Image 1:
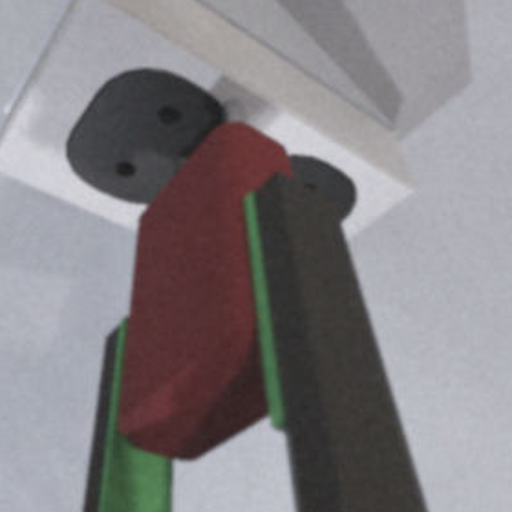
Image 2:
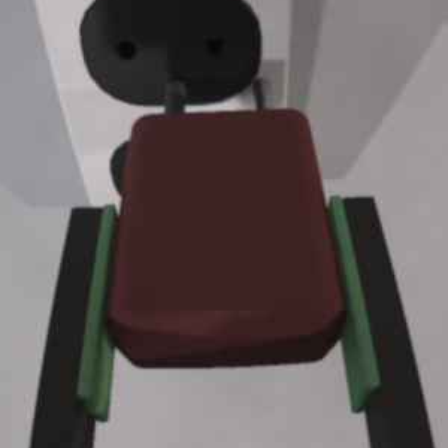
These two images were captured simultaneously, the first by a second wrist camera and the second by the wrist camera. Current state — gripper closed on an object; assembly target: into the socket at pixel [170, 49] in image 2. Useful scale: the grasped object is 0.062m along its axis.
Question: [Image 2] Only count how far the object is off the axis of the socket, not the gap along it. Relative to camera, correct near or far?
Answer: Near
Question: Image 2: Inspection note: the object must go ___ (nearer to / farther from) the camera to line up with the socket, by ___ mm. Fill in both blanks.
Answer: Nearer to, 8.1 mm
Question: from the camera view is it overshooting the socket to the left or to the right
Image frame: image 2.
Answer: to the right
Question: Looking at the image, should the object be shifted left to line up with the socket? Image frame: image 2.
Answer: Yes
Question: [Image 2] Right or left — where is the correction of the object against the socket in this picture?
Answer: Left
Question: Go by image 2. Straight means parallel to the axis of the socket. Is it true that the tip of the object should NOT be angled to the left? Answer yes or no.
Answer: yes
